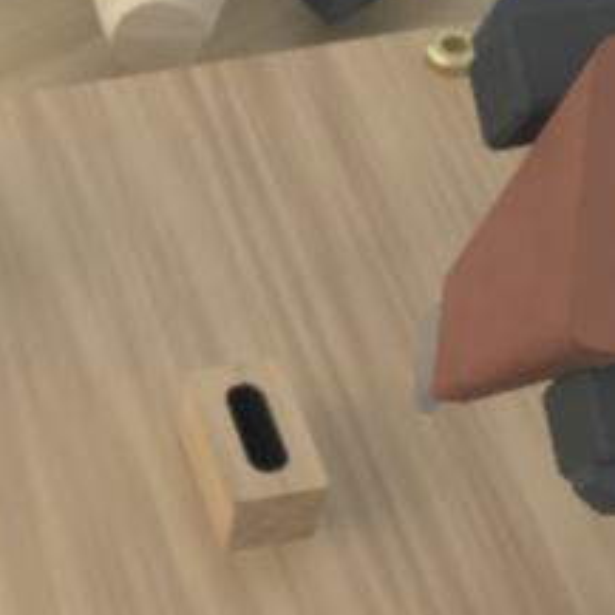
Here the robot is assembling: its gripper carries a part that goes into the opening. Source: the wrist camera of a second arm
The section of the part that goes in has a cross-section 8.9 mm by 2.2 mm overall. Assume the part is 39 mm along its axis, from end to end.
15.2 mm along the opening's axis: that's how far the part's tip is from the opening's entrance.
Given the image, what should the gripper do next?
Tilt the part's upper end 11° to the left and 24° away from the viewer, pivoting on its tip. Twist it 19° anticlockwise, as seen from its upper end. Move the part 13 mm to the left and 2 mm away from the viewer. Then push it straight in.
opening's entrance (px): (256, 427)
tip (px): (428, 362)
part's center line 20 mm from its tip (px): (517, 288)
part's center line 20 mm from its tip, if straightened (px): (487, 178)
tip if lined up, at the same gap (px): (280, 312)
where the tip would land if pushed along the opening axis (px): (391, 474)
